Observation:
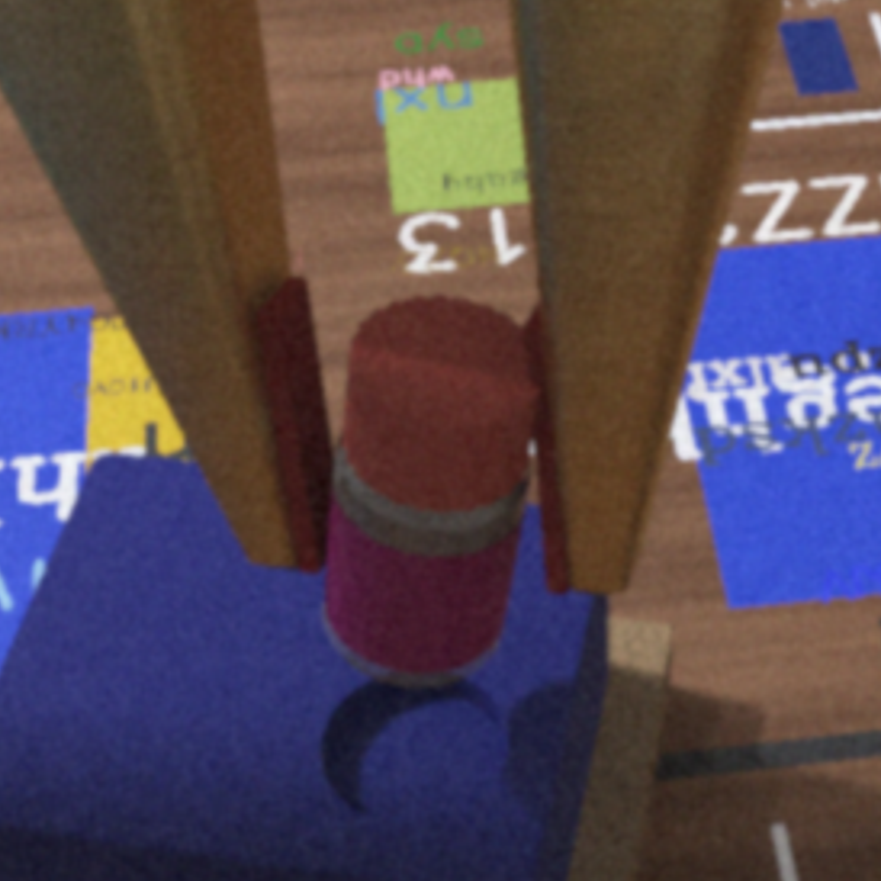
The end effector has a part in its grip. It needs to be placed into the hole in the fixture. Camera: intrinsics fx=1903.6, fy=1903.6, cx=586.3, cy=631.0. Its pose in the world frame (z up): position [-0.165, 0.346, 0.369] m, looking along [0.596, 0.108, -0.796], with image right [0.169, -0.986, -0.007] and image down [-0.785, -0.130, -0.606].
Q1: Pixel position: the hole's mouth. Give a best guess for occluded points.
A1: (414, 744)
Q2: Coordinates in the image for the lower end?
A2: (412, 628)
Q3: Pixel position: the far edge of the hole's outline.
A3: (404, 669)
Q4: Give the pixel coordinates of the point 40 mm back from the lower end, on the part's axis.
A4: (446, 370)
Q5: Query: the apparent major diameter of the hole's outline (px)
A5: 189 px
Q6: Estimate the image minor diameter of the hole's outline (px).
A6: 154 px
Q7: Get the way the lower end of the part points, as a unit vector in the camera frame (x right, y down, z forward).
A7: [-0.15, 0.65, 0.75]
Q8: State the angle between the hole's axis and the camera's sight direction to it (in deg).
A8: 34°
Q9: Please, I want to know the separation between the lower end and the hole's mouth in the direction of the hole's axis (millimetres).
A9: 17 mm
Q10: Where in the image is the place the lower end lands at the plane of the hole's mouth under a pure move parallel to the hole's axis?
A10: (423, 710)
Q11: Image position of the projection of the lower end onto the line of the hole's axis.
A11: (403, 663)
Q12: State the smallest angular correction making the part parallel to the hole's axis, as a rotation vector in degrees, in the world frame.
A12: [-8, -5, 0]
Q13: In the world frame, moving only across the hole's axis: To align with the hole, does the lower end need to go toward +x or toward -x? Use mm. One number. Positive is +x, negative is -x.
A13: -5
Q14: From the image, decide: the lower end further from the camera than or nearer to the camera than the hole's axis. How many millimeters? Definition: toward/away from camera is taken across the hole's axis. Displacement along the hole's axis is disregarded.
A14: Further, 5 mm
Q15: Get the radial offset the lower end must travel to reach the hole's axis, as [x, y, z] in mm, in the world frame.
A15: [-5.1, -0.1, 0.0]
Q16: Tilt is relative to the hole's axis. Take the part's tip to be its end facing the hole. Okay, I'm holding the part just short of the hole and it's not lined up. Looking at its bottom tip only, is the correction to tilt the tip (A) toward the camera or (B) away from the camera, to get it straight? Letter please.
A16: B
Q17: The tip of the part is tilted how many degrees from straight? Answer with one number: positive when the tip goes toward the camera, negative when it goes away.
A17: +2°
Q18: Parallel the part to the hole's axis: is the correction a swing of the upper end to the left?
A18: Yes
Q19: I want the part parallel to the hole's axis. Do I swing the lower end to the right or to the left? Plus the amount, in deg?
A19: Right, 10°
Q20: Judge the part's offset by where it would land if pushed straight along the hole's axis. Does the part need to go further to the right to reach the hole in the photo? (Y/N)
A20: N
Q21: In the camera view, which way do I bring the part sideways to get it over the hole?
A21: To the left
